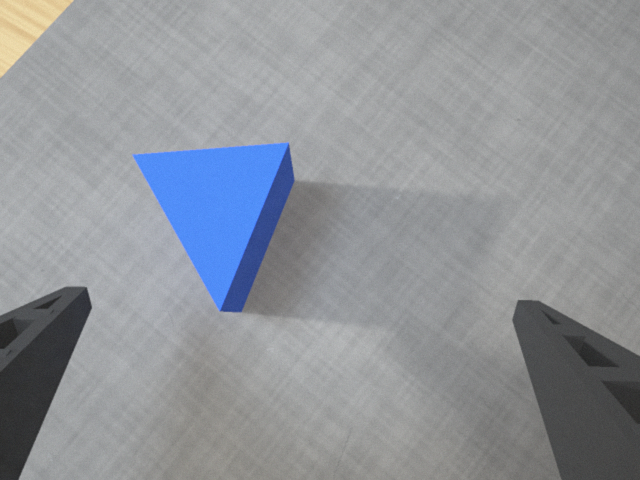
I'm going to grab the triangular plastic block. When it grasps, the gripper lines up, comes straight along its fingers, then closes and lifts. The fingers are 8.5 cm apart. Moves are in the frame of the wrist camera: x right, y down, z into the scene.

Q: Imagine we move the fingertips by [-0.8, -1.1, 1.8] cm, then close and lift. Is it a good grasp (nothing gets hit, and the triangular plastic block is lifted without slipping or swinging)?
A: Yes.

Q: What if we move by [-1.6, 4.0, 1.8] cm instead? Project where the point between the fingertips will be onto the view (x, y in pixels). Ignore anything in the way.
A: [237, 462]

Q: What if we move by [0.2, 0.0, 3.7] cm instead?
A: [313, 286]

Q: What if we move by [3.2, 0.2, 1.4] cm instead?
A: [444, 303]

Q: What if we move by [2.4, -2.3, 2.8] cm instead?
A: [401, 200]

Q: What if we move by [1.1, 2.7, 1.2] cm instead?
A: [352, 419]
